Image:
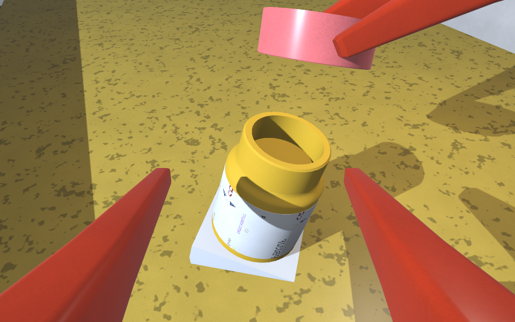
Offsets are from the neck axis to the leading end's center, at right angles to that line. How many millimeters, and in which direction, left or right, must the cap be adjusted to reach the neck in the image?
2.1 mm, right
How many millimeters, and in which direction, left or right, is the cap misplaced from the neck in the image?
2.1 mm, left
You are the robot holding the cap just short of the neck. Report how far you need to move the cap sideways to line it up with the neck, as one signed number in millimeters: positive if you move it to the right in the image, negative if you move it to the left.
+2.1 mm
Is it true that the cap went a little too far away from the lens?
Yes
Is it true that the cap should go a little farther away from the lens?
No
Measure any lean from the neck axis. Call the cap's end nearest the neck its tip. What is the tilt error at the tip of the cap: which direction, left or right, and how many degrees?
Right, 11°
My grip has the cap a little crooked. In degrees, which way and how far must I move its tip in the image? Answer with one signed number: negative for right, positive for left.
11°
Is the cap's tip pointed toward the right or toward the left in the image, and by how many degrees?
Toward the right, 11°
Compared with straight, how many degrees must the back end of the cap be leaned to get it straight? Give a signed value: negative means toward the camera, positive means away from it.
-21°
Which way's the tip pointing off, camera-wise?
Toward the camera.
